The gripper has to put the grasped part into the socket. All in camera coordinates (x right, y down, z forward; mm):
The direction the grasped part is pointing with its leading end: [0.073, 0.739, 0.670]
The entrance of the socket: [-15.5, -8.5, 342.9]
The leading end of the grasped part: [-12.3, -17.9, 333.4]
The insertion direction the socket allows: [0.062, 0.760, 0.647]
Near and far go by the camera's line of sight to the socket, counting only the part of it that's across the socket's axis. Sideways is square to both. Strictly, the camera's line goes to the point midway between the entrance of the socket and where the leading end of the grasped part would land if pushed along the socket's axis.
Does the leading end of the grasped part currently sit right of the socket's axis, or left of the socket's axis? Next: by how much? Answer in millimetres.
3.9 mm right

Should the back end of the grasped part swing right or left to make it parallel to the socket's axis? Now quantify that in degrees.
1° right

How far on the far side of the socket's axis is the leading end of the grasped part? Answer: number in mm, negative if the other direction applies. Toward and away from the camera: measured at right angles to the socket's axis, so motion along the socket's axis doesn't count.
-1.5

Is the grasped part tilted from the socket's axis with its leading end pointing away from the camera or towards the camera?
Away
